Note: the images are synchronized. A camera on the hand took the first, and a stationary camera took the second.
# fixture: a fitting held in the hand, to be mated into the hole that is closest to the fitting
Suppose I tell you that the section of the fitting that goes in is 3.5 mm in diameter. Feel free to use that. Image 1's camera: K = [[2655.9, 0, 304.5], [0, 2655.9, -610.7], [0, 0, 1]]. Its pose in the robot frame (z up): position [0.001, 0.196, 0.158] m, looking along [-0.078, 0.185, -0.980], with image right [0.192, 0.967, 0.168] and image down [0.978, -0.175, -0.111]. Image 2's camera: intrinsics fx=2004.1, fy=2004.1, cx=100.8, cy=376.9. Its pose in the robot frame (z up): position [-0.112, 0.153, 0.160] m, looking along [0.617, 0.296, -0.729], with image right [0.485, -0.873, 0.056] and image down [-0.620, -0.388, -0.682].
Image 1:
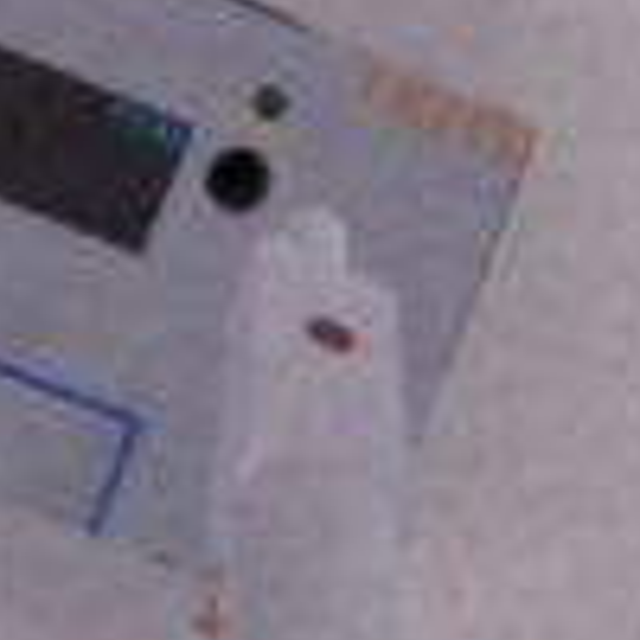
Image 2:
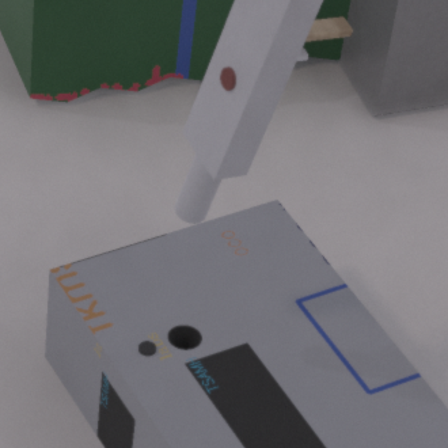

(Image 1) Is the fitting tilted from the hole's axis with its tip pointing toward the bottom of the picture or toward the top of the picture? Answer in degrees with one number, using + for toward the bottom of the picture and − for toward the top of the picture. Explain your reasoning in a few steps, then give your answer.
Tip at (312, 240)
30 mm back along its center line: (311, 482)
If it were straight, that would be at (437, 389)
The difference has a component of 91.2 px toward the bottom of the picture
At about 25.52 px/mm, that's 91.2 / 25.52 = 3.6 mm
Its tail end leans asin(3.6 / 30) = 7° that way, so its tip points toward the top of the picture
Answer: -7

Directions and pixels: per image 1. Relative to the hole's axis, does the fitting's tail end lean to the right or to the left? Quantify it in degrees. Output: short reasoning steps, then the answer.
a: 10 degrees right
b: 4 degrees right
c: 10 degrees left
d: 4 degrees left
Tip at (312, 240)
30 mm back along its center line: (311, 482)
If it were straight, that would be at (437, 389)
The difference has a component of 123.5 px to the left
At about 24.15 px/mm, that's 123.5 / 24.15 = 5.1 mm
Its tail end leans asin(5.1 / 30) = 10° that way, so its tip points to the right
Answer: c
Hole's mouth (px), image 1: (237, 180)
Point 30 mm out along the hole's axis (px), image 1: (328, 294)
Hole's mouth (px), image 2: (184, 337)
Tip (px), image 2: (189, 212)
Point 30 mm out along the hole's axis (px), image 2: (210, 129)
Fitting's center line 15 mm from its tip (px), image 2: (233, 106)
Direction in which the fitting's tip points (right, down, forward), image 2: [-0.26, 0.64, 0.72]
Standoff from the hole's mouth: 18.0 mm
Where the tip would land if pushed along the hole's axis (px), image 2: (175, 331)
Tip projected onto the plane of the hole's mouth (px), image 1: (259, 178)
